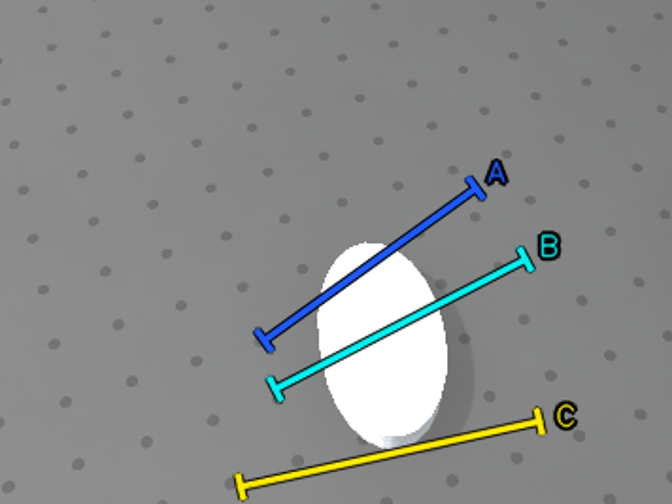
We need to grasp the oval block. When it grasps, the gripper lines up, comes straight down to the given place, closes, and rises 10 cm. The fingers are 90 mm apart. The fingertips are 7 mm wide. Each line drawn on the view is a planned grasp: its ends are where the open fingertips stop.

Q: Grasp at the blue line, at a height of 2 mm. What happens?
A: It slips out as the fingers close.
